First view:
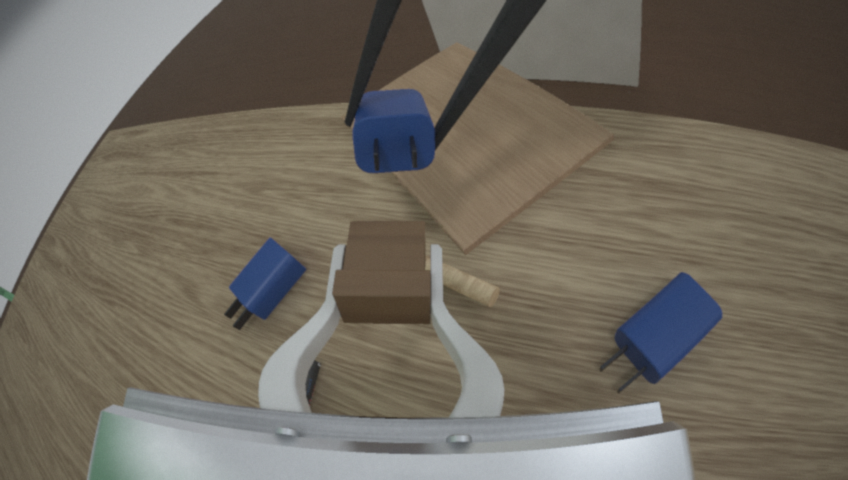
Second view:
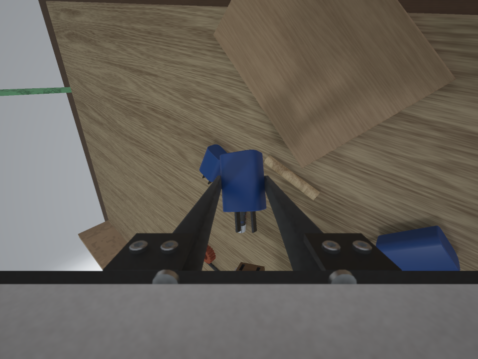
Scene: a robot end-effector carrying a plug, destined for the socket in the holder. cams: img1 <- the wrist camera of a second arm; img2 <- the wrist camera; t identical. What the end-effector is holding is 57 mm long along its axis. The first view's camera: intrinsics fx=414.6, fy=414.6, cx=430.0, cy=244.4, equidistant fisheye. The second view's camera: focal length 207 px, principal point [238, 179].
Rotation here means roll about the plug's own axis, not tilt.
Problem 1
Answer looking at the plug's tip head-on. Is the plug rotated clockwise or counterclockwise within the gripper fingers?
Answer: Counterclockwise
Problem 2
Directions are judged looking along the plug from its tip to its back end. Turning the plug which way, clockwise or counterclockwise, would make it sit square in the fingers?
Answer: Clockwise
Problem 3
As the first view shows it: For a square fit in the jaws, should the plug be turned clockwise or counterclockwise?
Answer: Clockwise
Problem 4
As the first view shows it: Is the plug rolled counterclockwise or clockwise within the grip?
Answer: Counterclockwise
